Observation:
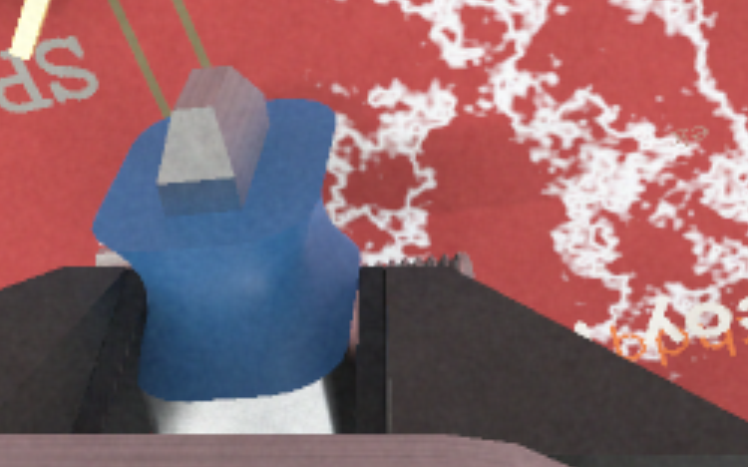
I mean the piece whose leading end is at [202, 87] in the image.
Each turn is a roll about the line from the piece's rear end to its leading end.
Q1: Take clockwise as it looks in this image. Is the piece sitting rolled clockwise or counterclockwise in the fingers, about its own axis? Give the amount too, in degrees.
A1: 4 deg clockwise

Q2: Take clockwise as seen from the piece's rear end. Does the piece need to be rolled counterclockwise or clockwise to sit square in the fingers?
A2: clockwise
